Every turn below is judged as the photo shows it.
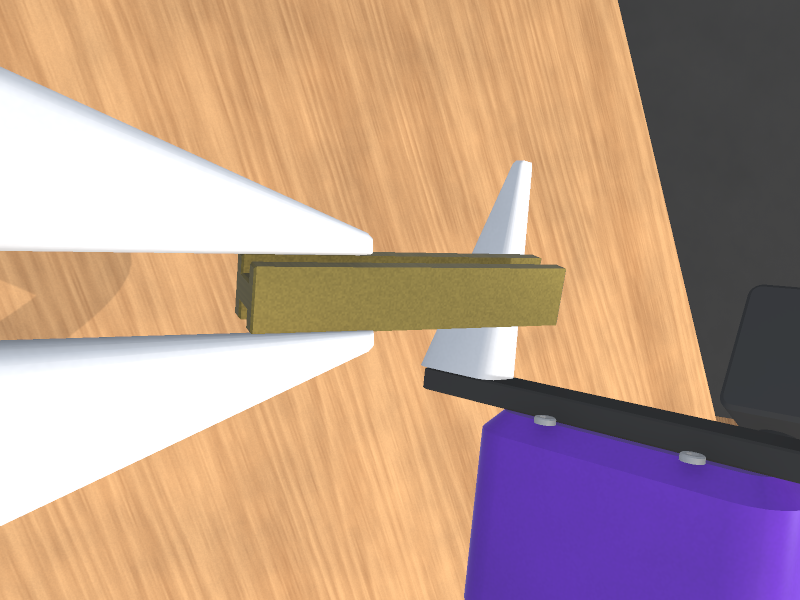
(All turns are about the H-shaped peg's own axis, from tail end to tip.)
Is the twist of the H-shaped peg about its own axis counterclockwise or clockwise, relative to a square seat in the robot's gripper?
Clockwise
